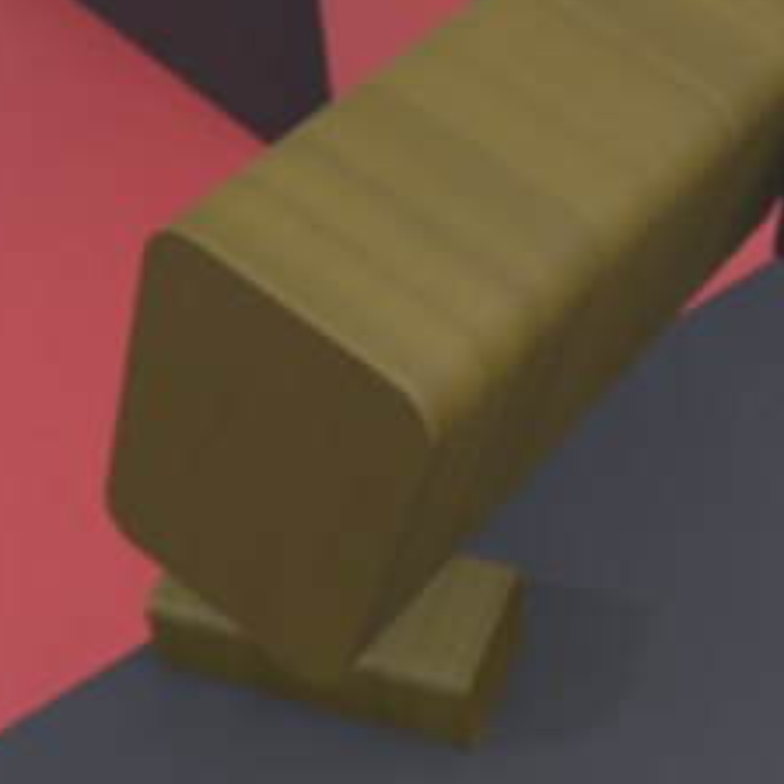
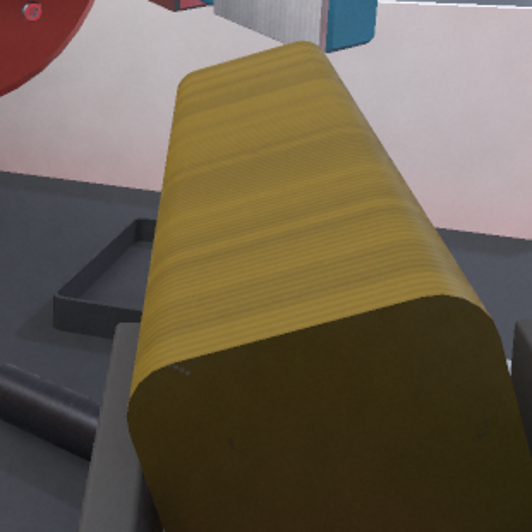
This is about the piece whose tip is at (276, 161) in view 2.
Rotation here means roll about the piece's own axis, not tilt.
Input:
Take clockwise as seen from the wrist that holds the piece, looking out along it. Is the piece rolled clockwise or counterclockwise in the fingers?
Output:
Counterclockwise

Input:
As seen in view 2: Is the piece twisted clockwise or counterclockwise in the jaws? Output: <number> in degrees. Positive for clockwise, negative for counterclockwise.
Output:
-16
